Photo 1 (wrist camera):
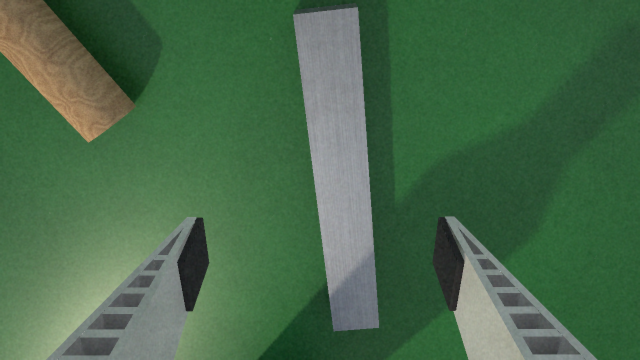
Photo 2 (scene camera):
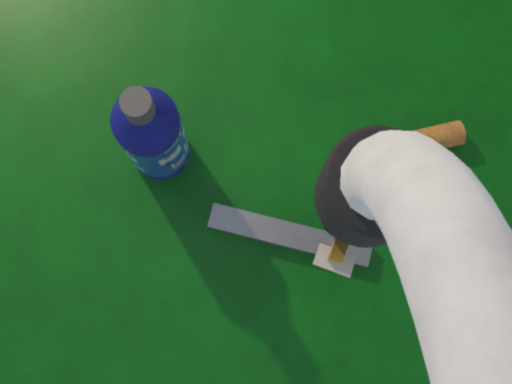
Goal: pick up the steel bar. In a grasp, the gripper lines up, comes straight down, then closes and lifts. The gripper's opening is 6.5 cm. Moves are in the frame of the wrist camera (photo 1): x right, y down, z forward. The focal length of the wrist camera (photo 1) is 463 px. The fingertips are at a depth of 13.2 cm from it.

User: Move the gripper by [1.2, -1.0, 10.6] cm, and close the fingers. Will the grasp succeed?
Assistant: Yes

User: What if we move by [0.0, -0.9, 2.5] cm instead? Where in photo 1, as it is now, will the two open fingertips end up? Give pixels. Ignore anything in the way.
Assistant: [224, 205] and [416, 205]

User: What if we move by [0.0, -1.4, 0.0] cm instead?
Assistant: [206, 189] and [434, 189]
